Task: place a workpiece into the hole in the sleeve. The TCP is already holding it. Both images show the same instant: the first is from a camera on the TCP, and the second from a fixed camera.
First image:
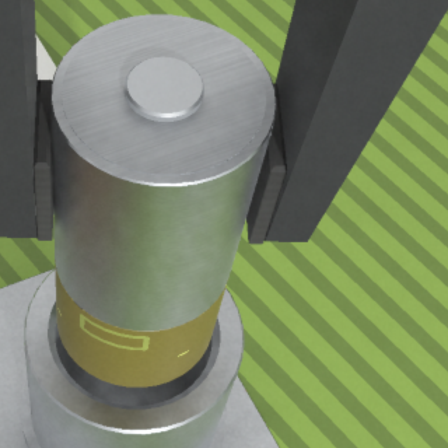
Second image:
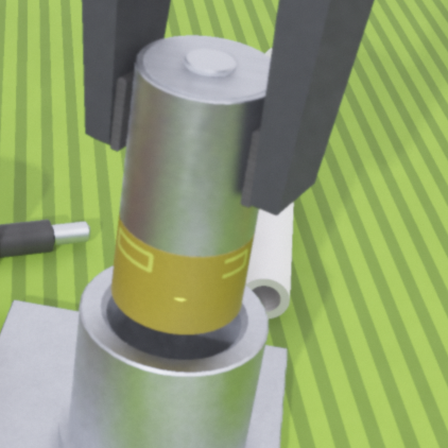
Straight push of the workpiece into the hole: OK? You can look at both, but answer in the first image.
Yes. It's lined up and straight, so guide it straight in.
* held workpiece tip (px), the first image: (134, 318)
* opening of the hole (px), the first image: (134, 331)
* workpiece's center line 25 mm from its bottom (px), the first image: (146, 226)
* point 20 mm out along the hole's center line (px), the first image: (142, 264)
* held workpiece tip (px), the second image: (176, 293)
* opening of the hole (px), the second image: (174, 311)
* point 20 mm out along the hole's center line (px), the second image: (186, 228)
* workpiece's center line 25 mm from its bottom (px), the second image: (192, 186)
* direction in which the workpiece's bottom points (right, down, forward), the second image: [-0.09, 0.85, 0.52]
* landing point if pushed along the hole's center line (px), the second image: (173, 310)
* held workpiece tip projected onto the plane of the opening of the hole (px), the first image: (133, 331)
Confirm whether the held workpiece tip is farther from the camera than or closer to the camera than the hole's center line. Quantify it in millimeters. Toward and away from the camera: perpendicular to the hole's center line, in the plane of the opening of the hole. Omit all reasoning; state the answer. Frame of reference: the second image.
0.1 mm farther
